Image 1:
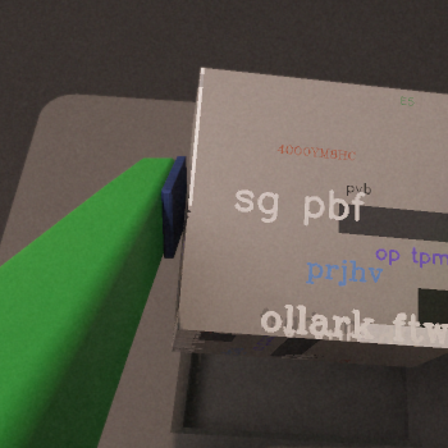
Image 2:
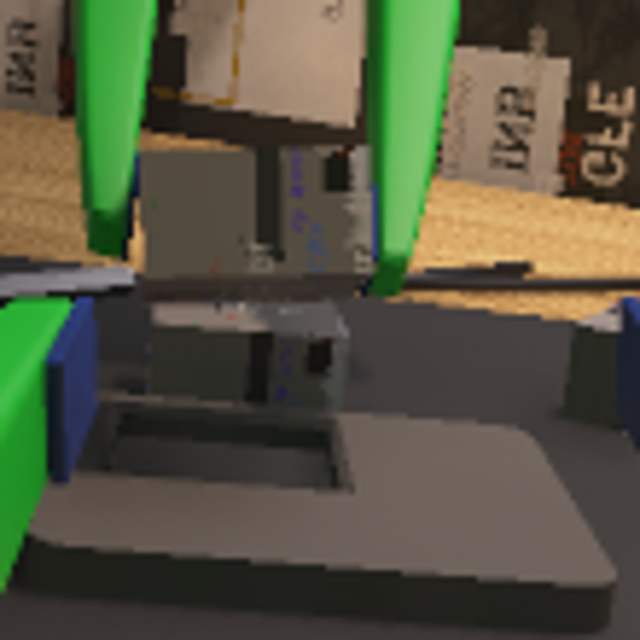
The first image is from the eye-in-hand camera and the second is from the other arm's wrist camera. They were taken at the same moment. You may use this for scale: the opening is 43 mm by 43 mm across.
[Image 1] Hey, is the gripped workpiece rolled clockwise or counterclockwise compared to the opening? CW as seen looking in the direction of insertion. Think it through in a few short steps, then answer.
Across its bottom, its midline runs from x=182, y=230 to x=412, y=250
Matched to the opening, that would run from x=183, y=227 to x=412, y=253
So it's rolled about 2° counterclockwise
So: Counterclockwise
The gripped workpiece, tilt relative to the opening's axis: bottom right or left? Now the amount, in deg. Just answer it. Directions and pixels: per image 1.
Left, 8 degrees
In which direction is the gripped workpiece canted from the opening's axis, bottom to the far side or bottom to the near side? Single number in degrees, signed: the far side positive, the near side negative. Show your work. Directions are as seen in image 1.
Bottom at x=299, y=240
20 mm back along its center line: x=320, y=208
If it were straight, that would be at x=307, y=170
The difference has a component of 31.7 px to the near side
At about 4.98 px/mm, that's 31.7 / 4.98 = 6.4 mm
Its back end leans asin(6.4 / 20) = 19° that way, so its bottom points to the far side
So: 19
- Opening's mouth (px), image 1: x=300, y=327
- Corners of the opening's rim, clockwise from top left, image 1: x=205, y=232, x=400, y=245, x=411, y=436, x=182, y=423
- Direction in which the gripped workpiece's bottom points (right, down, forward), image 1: [-0.16, 0.36, 0.92]
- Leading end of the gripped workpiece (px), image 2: x=252, y=290
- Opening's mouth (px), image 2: x=225, y=443
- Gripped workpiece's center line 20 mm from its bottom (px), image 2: x=249, y=186
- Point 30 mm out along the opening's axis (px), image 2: x=240, y=292
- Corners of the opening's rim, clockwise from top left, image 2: x=121, y=403, x=329, y=421, x=344, y=489, x=106, y=470
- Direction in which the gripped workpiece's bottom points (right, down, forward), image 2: [0.04, 0.99, -0.15]
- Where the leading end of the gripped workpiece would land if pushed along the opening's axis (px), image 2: x=237, y=444
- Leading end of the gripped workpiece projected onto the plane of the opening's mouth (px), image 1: x=289, y=325
